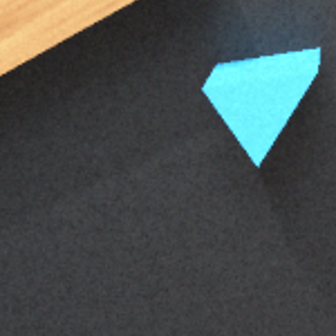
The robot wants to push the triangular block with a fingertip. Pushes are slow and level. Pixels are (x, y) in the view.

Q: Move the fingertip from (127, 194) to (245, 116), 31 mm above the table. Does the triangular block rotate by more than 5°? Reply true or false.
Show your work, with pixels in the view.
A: In the view, it goes mostly right.
The center of mass is at (263, 96). Projected to the push's height, it's at (260, 106).
The push's line passes through the center of mass.
Pushing right, through the center of mass, slides it with almost no turn.
Answer: false
